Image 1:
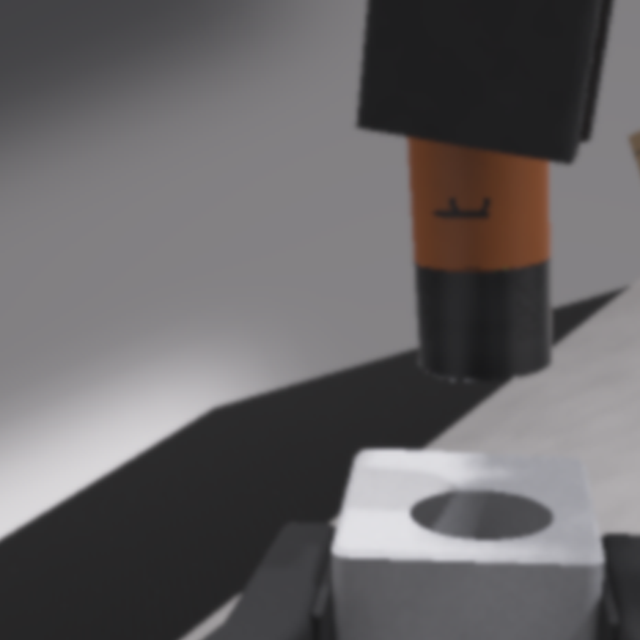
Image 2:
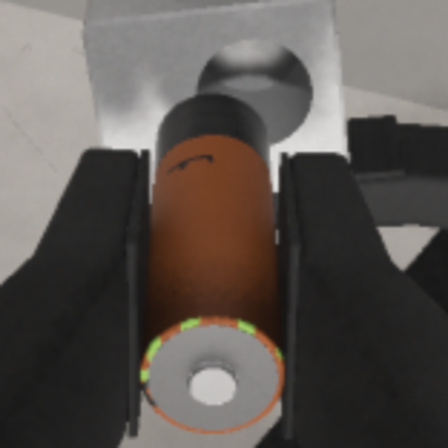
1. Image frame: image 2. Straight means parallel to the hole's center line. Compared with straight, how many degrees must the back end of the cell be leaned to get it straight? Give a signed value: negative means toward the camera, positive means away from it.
-4°

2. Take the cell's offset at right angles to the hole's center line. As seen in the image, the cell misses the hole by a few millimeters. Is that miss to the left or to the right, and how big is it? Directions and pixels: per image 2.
To the left, 5.8 mm

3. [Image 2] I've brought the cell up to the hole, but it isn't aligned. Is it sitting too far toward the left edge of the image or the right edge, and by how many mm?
The left edge, 5.8 mm

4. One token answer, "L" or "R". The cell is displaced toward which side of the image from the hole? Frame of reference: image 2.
L
